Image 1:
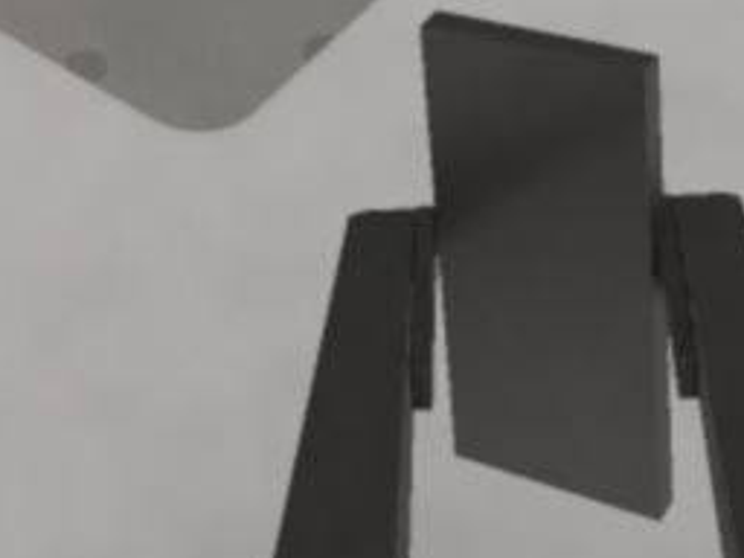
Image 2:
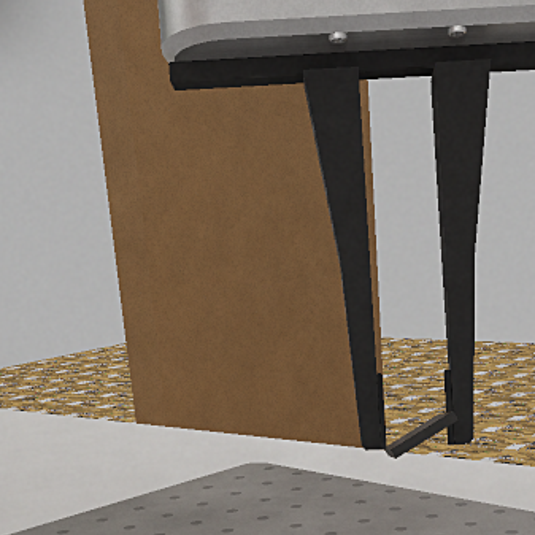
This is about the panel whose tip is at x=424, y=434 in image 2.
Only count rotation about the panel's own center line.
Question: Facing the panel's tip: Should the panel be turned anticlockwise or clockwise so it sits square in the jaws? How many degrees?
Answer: 28.0 deg clockwise
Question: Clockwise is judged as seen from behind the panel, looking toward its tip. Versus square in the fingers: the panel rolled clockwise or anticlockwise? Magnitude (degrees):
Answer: 28.0 deg clockwise
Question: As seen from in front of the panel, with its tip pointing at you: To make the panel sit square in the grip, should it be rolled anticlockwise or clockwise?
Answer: clockwise
